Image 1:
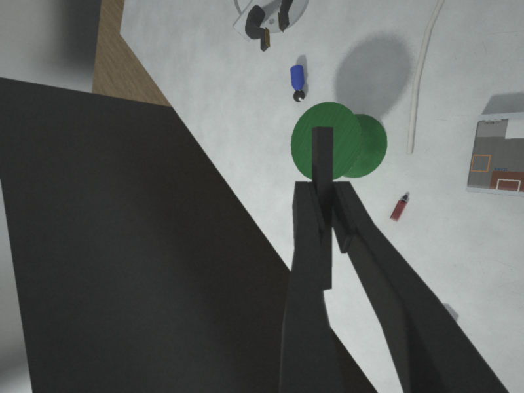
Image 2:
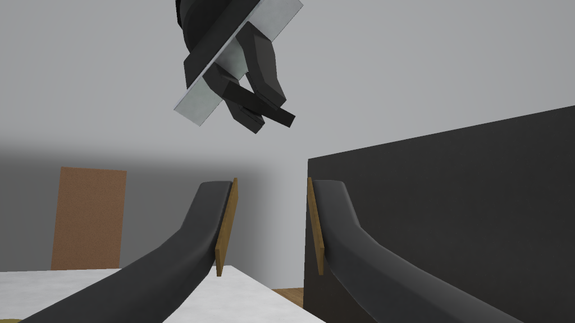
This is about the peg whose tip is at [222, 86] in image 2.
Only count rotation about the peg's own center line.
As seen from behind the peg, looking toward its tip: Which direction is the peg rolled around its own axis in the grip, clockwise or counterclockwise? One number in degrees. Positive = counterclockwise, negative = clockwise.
-18
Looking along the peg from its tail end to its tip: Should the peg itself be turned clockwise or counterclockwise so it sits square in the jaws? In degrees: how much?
counterclockwise, 18 degrees
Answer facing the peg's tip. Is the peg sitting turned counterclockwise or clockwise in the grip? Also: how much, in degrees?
counterclockwise, 18 degrees
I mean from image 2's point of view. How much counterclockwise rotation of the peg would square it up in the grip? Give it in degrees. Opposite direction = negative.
-18
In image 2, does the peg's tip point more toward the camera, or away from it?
toward
